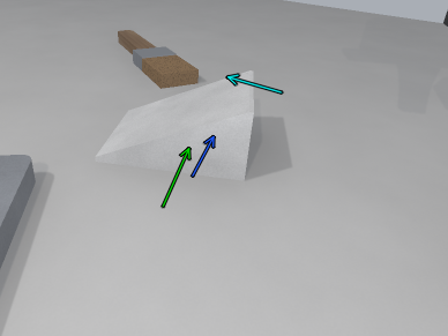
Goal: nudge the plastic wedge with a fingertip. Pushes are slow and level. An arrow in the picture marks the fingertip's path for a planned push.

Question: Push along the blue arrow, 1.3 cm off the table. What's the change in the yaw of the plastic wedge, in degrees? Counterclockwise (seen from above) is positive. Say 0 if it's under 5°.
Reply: 8

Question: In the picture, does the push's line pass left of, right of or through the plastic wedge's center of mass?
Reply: Right of it

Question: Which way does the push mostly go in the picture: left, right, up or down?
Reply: up

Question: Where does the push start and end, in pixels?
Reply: From (192, 176) to (213, 136)
